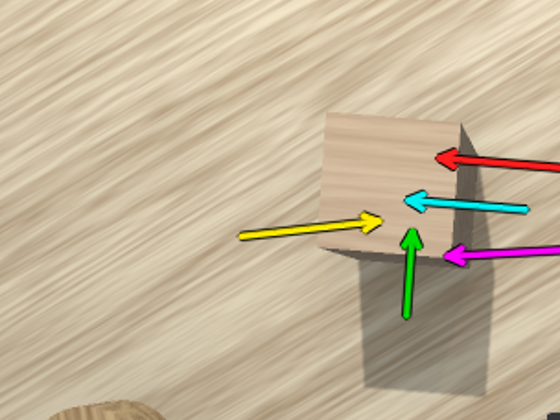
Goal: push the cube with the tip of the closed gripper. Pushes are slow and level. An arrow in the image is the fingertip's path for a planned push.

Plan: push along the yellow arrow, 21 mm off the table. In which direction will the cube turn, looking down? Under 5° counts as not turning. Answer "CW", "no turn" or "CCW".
CCW
